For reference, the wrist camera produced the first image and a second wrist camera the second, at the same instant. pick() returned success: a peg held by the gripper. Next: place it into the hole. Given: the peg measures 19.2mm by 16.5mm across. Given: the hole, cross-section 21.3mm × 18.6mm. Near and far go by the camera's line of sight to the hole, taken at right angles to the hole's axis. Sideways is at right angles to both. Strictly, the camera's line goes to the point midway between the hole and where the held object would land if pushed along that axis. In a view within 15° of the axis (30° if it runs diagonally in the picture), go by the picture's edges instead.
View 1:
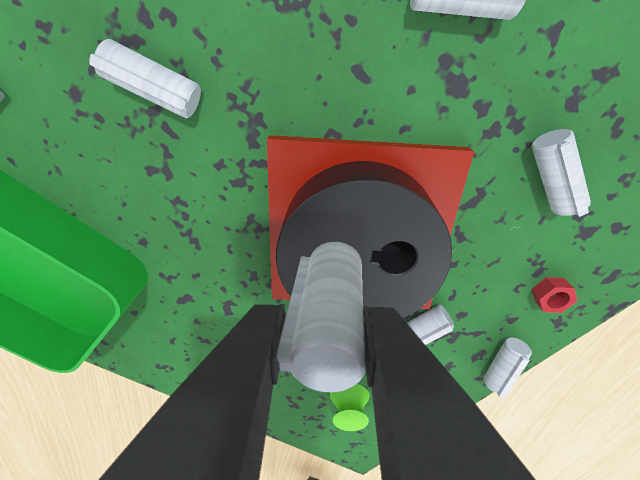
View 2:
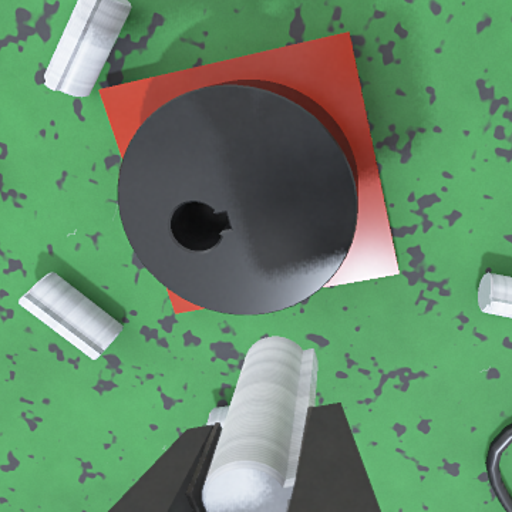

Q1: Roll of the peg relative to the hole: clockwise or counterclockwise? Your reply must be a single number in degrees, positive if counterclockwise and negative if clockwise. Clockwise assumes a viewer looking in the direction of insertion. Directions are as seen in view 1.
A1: 2

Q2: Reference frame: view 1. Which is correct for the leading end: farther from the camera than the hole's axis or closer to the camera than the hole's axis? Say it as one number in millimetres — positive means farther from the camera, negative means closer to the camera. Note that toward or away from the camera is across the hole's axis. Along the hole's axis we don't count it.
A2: -34.0

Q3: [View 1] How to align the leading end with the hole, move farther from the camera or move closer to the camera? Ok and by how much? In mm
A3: farther, 34.0 mm

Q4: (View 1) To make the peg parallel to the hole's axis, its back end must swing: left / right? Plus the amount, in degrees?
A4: right, 3 degrees

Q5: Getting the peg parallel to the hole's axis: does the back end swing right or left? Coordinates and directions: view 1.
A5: right

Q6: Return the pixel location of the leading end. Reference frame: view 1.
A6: (335, 262)

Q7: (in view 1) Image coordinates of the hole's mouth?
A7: (397, 259)

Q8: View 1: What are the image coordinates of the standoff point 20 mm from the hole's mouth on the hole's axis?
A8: (404, 284)

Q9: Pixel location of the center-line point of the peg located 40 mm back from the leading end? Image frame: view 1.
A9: (326, 368)

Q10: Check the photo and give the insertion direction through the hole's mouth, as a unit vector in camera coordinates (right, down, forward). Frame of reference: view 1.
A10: [0.04, -0.50, 0.86]

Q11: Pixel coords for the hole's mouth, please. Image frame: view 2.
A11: (195, 227)

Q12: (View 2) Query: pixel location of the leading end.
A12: (276, 362)

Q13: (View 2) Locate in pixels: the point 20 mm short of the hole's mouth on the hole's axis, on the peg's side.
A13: (173, 251)

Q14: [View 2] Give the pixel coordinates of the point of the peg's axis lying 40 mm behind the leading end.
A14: (247, 499)

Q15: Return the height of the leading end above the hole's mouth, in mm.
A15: 46.1 mm

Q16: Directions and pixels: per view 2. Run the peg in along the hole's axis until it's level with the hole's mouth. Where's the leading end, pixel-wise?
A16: (299, 279)

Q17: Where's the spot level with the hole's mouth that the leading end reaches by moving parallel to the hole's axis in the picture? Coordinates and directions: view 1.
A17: (335, 203)
